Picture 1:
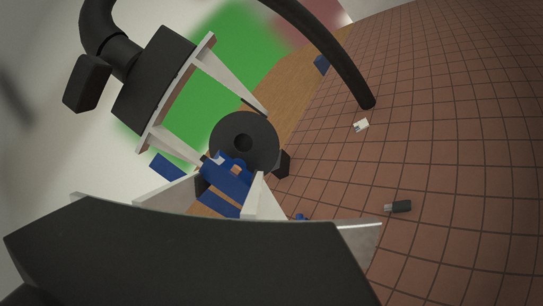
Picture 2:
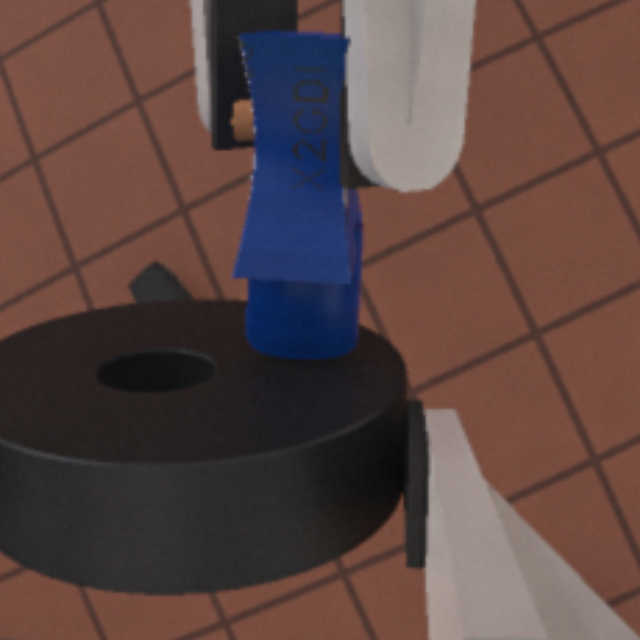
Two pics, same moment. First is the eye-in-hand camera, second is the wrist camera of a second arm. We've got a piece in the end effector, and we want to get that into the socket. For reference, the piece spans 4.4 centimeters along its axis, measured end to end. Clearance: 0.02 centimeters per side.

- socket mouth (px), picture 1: [243, 143]
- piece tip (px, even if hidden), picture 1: [237, 166]
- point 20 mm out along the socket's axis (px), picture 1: [239, 145]
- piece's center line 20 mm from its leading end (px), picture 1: [233, 173]
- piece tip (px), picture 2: [302, 342]
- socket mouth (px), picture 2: [156, 369]
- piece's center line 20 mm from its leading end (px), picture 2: [306, 205]
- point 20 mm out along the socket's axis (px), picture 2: [148, 229]
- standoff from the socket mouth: 1.5 mm
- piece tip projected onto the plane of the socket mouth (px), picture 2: [302, 351]
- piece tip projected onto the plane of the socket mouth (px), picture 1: [238, 166]
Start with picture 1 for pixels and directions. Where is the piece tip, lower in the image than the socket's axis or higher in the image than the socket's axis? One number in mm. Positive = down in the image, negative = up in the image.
21.0
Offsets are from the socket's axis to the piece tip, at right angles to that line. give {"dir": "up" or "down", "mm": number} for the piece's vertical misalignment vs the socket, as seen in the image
{"dir": "down", "mm": 21.0}
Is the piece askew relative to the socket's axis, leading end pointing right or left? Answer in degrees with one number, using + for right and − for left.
0
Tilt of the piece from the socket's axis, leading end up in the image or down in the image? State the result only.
up
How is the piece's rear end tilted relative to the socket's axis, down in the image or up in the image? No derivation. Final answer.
down
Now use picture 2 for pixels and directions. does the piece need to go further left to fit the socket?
yes
